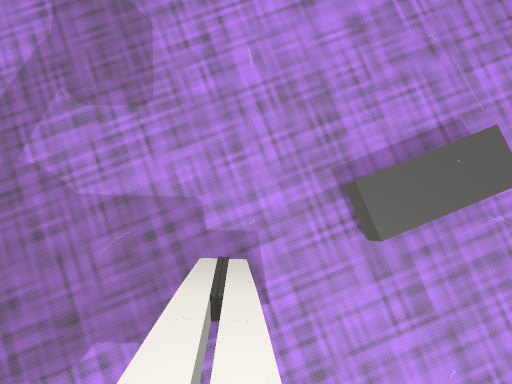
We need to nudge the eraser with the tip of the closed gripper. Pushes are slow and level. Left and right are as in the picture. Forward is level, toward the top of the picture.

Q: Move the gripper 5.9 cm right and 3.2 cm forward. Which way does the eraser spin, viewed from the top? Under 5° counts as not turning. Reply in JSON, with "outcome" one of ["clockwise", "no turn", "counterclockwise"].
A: {"outcome": "clockwise"}

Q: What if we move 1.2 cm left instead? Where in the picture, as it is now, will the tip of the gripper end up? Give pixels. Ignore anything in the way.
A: (190, 268)

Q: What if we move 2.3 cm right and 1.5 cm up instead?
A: (292, 274)
